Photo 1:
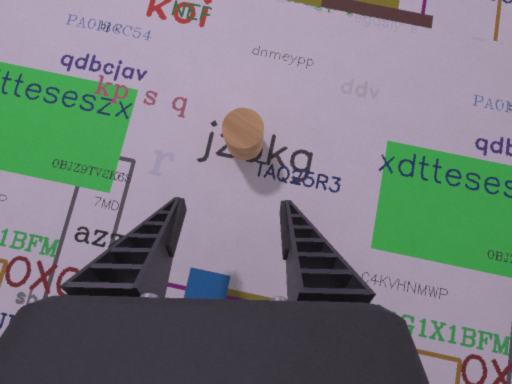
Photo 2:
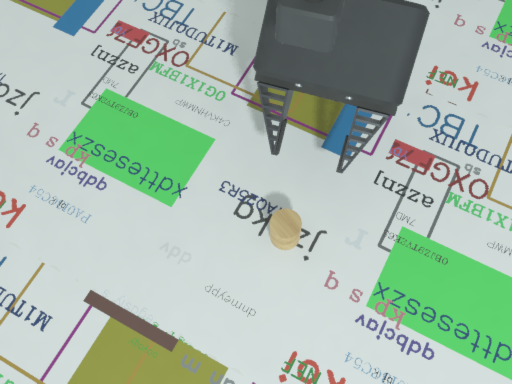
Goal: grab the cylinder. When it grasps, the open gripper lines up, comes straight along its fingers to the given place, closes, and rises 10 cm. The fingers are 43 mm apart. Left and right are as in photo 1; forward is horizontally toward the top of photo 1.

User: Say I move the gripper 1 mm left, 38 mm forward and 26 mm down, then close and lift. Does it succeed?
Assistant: Yes.

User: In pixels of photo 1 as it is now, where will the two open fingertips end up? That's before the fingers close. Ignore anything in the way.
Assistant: (198, 140) and (273, 142)

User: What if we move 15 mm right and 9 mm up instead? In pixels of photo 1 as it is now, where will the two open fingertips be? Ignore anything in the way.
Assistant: (215, 202) and (316, 204)

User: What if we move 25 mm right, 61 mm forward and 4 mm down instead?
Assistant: (242, 81) and (328, 83)
